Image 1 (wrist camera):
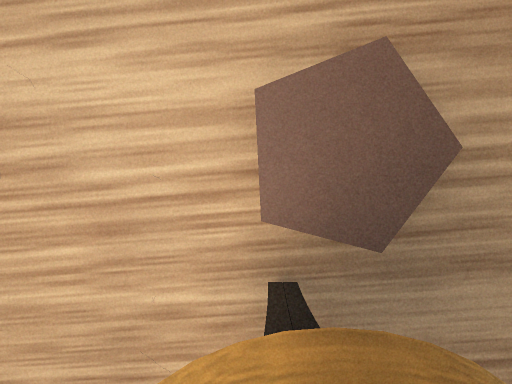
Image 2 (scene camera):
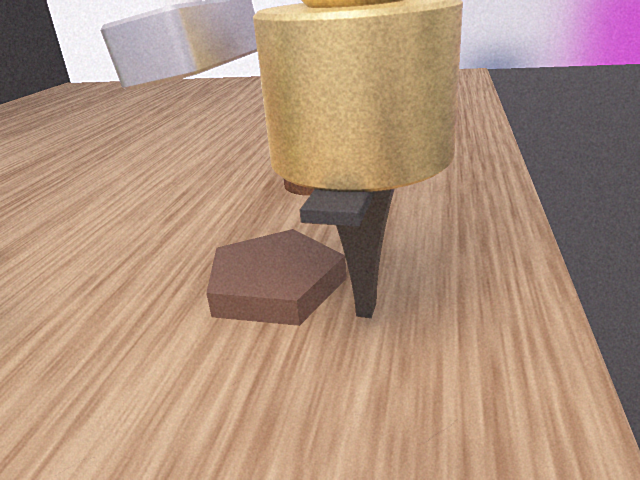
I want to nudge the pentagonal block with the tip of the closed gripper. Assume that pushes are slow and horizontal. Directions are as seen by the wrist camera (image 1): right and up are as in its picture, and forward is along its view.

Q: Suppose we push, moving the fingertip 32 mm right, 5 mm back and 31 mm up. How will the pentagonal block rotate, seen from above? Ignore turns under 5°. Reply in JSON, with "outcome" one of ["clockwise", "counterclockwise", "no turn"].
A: {"outcome": "counterclockwise"}
